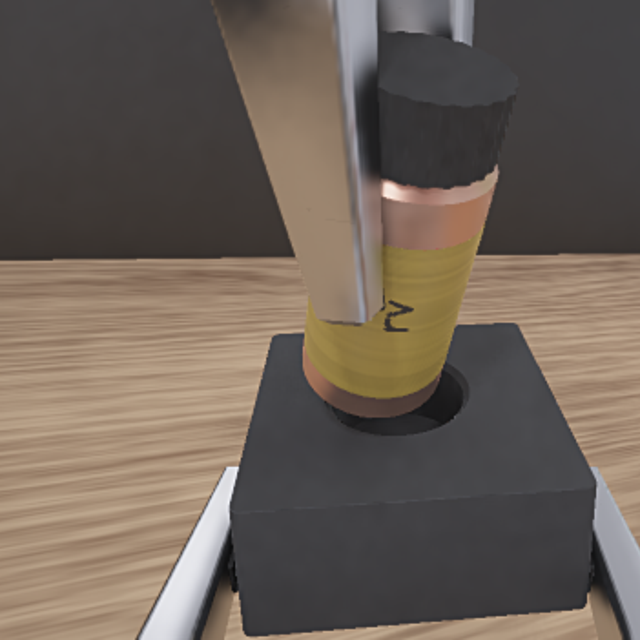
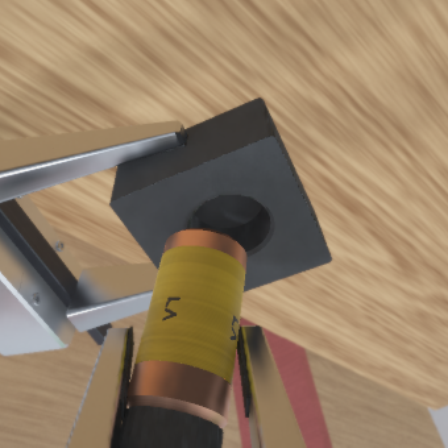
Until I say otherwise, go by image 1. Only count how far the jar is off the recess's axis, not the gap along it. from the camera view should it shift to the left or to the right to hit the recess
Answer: to the right
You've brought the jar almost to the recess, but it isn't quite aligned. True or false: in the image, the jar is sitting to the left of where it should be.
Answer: True
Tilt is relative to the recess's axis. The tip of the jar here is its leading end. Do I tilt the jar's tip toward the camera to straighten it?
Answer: Yes.
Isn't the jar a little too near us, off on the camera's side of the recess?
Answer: Yes
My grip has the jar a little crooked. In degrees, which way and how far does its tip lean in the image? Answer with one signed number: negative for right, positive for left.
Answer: 9°
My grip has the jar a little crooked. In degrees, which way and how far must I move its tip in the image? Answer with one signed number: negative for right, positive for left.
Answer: -9°
